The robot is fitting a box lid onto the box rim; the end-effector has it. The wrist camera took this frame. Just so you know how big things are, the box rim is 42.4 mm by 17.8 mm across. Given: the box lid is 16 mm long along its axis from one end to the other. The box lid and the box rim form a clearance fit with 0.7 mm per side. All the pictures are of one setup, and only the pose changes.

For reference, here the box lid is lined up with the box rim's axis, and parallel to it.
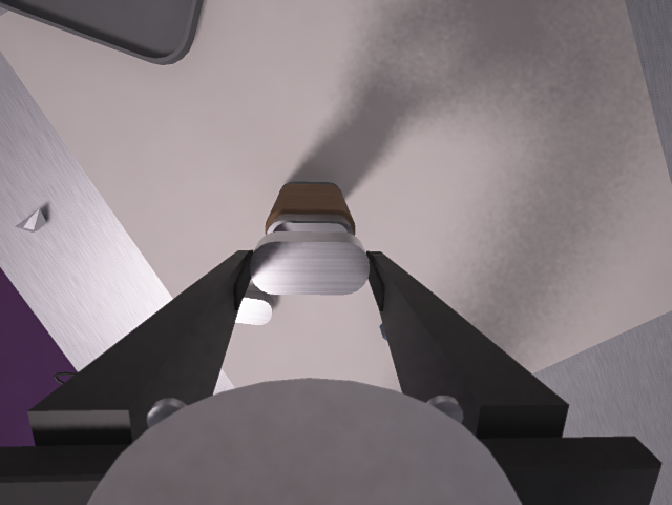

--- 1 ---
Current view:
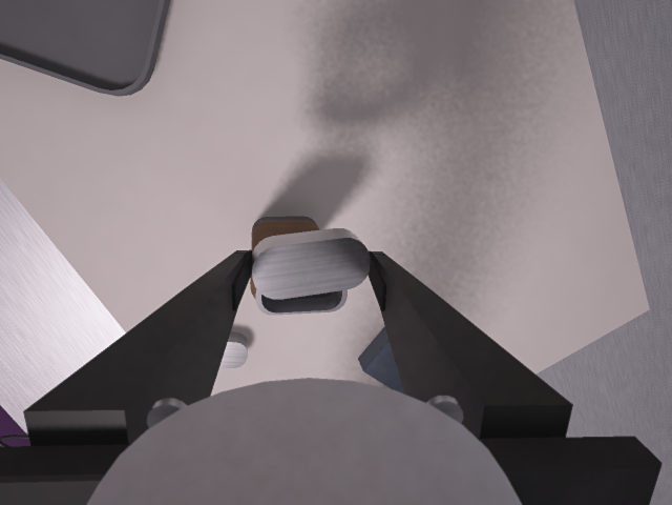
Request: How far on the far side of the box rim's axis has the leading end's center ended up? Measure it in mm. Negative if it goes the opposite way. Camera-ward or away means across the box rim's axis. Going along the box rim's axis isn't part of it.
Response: -21
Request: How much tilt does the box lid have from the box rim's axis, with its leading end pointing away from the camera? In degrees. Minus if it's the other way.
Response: 0
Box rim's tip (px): (302, 296)

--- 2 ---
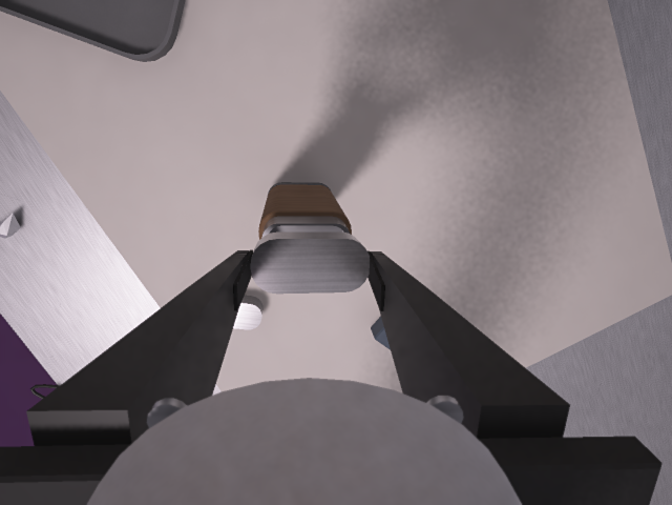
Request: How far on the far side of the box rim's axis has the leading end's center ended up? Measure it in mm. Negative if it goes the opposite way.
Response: 0
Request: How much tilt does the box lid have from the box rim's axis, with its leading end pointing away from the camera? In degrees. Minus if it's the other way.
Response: 5
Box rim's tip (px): (307, 241)

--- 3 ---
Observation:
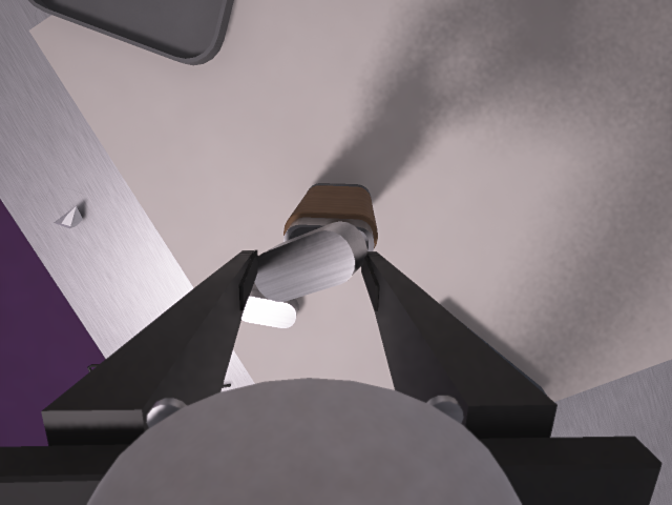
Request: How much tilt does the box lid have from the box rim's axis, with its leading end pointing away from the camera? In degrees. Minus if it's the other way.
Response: -5
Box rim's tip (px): (328, 244)
